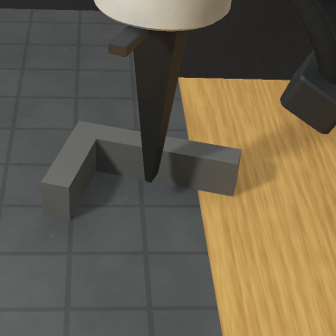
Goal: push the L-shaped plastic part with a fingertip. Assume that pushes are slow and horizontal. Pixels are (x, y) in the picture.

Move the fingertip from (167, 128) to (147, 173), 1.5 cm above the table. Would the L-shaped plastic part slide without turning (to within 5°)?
No.
